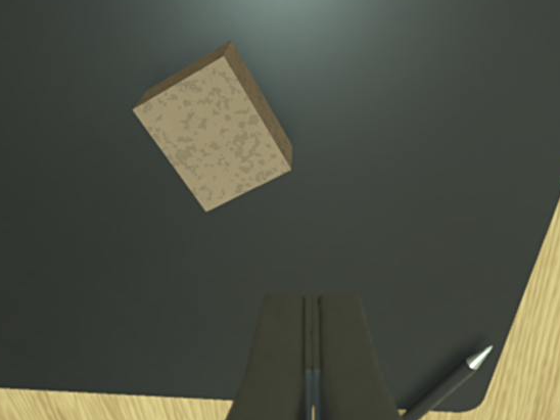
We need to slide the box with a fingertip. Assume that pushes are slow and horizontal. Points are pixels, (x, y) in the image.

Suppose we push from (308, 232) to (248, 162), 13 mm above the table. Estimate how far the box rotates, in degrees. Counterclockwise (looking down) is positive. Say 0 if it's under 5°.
0
